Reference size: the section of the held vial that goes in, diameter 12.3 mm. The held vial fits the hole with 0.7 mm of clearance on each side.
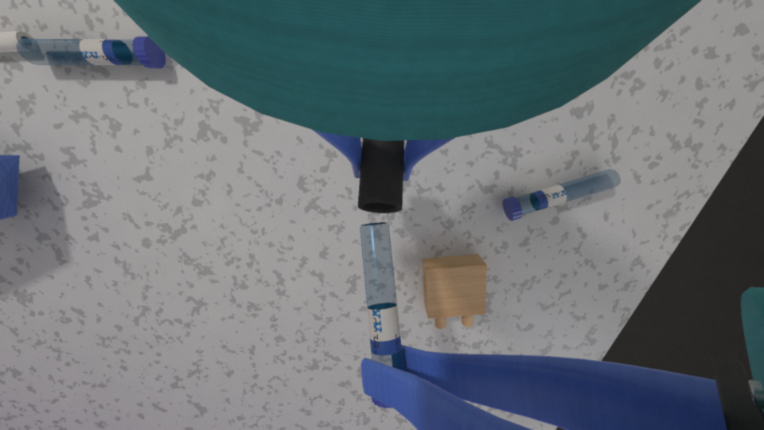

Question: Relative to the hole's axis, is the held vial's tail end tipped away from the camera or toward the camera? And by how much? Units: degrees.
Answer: Away, 7°
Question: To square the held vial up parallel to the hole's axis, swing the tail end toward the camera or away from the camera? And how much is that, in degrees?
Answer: Toward, 7°
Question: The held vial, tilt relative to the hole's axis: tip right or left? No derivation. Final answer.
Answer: Left
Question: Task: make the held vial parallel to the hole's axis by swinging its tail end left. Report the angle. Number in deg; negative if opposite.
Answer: 9
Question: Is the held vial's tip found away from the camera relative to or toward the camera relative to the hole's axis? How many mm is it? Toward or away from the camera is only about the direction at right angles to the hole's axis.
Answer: Away, 2.2 mm
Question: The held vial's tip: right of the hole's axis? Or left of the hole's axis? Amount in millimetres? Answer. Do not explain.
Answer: Left, 2.1 mm
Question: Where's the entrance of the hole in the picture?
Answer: (379, 207)
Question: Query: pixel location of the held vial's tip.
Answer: (374, 224)
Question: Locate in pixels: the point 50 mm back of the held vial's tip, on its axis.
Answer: (386, 347)
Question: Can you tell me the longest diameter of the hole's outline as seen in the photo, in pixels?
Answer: 32 px
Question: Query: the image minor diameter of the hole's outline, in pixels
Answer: 8 px
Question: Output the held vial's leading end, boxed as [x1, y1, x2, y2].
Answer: [361, 222, 387, 225]
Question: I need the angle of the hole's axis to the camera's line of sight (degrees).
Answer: 75°
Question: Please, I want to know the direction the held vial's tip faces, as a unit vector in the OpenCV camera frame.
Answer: [-0.10, -0.99, 0.12]
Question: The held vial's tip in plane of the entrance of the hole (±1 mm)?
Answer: No
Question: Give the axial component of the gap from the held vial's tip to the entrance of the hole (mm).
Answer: 6.6 mm
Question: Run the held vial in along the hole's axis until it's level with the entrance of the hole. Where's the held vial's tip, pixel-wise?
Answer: (374, 208)
